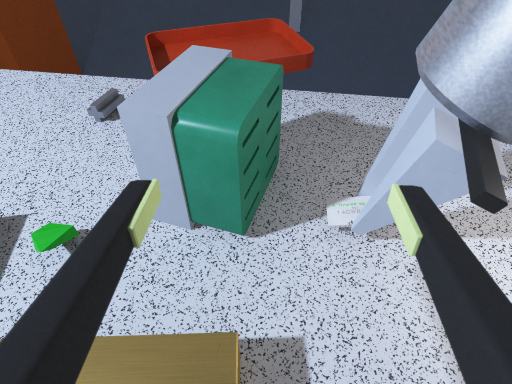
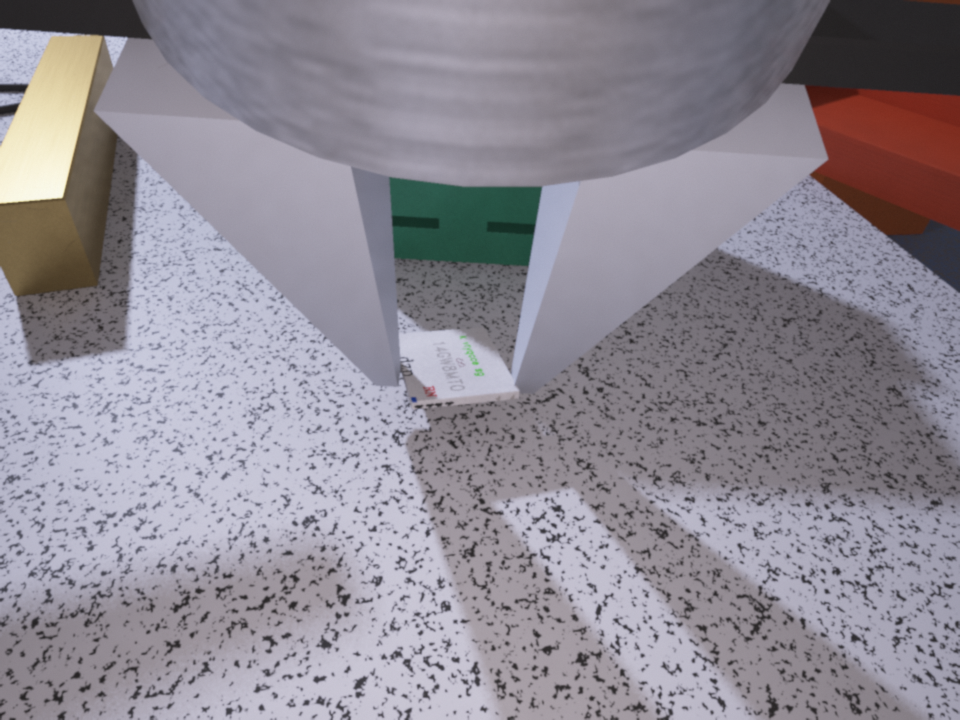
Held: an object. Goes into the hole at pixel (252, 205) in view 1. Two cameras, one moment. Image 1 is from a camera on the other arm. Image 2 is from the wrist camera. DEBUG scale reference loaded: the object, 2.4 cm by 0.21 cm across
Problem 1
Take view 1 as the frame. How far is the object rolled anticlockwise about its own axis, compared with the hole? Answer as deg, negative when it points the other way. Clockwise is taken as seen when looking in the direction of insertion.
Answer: 0

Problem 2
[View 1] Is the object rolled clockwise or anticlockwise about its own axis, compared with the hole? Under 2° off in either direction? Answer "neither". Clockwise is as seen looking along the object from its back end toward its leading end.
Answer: neither

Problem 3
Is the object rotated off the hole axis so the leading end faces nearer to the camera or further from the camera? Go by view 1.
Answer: nearer

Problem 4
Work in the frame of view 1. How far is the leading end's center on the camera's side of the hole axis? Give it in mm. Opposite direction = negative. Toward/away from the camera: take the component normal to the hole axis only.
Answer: -15

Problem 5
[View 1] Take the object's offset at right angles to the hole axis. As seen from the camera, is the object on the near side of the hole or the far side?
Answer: far

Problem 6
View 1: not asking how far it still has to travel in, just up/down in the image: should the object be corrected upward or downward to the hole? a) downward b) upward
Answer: a

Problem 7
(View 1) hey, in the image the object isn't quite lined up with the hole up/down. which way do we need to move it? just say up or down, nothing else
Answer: down
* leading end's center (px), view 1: (326, 212)
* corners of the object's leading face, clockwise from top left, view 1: (325, 198), (328, 225), (328, 227), (325, 201)
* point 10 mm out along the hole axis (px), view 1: (267, 209)
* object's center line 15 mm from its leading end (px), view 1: (350, 211)
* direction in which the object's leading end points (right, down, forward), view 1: [-0.98, 0.08, 0.19]
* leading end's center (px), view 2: (438, 333)
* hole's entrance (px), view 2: (397, 221)
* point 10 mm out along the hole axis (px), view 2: (393, 238)
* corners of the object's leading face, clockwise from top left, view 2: (392, 333), (483, 326), (483, 334), (392, 341)
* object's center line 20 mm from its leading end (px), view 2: (455, 372)
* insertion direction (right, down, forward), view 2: [0.01, -0.65, 0.76]
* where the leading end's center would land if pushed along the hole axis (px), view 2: (446, 244)
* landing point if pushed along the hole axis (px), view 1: (260, 196)

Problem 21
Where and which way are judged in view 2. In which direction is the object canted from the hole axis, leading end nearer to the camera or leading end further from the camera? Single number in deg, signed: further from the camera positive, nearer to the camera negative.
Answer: 13

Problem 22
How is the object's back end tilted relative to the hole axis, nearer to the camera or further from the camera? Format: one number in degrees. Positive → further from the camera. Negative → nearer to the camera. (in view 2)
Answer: -13
